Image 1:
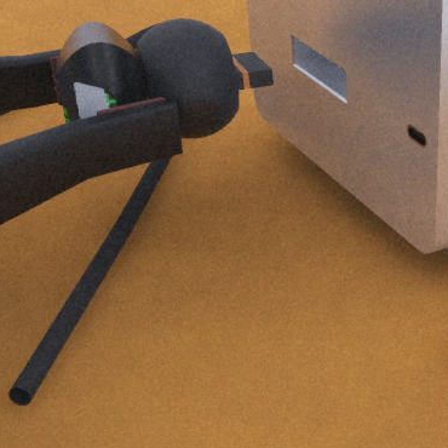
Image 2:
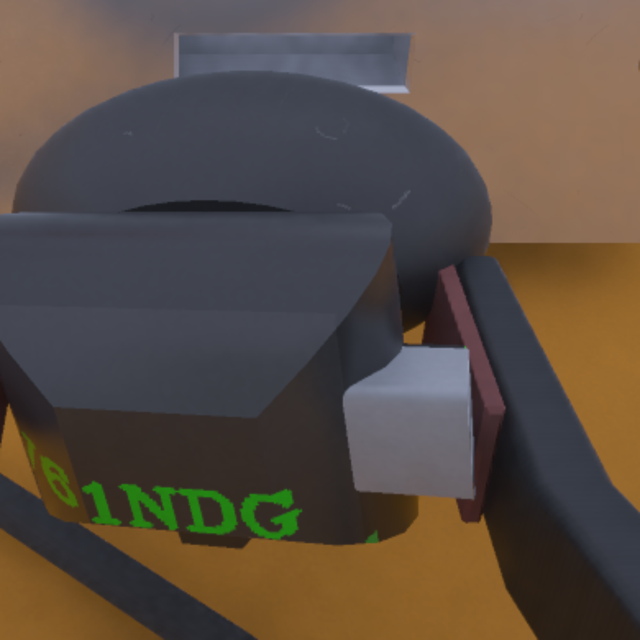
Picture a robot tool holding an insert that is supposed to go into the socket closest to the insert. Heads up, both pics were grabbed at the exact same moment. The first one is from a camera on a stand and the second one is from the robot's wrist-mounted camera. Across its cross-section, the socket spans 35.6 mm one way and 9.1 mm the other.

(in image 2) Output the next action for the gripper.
Swing the insert's back end 13° right, pivoting on its tip. Turn it 10° clockwise, as seen from its back end. Move the insert 4.7 mm right and 2.7 mm to the far side. Then push it straight in.
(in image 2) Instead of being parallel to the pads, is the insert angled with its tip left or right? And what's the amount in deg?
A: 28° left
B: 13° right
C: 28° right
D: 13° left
B
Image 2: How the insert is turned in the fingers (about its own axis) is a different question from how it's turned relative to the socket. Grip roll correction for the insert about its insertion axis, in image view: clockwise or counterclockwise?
clockwise
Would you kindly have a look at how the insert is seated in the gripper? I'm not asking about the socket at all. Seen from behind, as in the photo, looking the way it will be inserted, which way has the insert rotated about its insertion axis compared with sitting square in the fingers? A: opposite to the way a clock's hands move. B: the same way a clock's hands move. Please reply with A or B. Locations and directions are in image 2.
A
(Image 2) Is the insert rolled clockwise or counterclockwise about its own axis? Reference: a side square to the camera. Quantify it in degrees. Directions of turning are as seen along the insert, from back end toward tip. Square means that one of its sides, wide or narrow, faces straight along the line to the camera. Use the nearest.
Counterclockwise, 21°
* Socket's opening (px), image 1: x=317, y=67
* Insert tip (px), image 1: x=263, y=67
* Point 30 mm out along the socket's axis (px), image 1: x=229, y=87
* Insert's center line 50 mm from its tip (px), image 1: x=100, y=90
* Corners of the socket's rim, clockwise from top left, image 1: x=292, y=36, x=344, y=72, x=345, y=100, x=293, y=63
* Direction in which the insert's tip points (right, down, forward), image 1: [0.96, -0.18, 0.21]
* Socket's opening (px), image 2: x=293, y=63
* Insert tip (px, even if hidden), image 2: x=269, y=109
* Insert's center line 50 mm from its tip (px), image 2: x=194, y=378
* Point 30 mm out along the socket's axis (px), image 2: x=317, y=177
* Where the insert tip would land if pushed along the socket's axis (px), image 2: x=261, y=53
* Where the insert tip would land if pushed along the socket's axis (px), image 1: x=310, y=57
